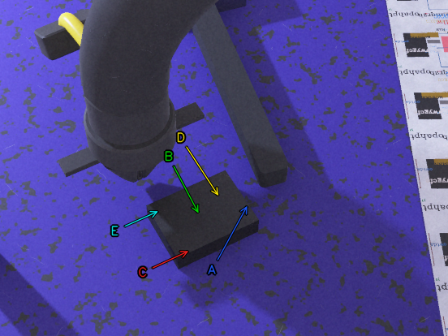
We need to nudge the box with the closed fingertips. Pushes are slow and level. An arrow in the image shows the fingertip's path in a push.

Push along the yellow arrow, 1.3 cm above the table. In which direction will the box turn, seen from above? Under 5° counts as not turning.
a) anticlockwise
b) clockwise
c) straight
b
